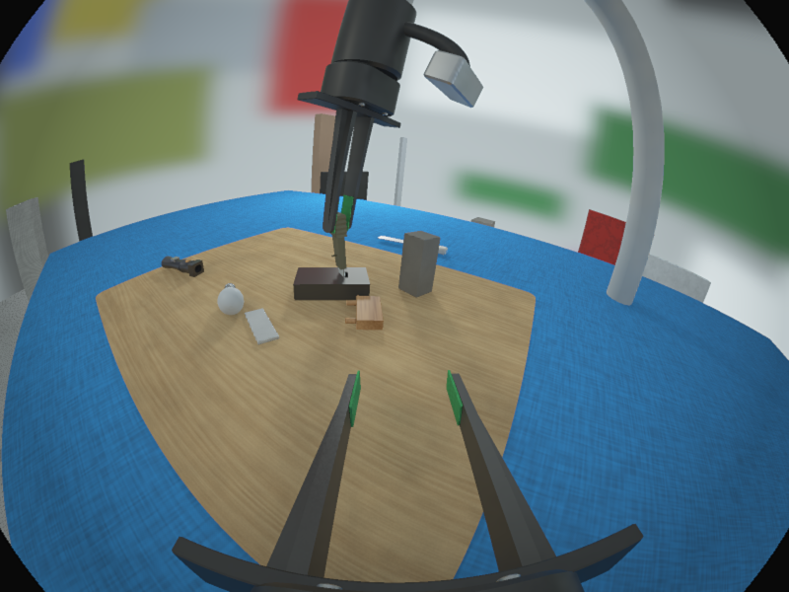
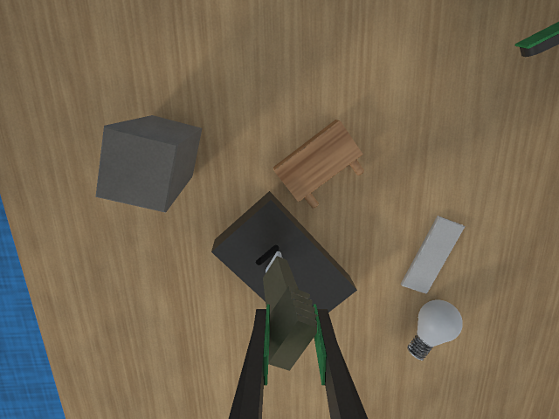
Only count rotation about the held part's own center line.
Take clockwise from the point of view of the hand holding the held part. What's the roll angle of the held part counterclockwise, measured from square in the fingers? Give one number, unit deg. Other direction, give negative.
-30.1
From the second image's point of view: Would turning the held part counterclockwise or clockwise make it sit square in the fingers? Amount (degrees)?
Counterclockwise, 30.1°
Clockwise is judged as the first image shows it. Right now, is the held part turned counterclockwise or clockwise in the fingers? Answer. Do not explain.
Clockwise
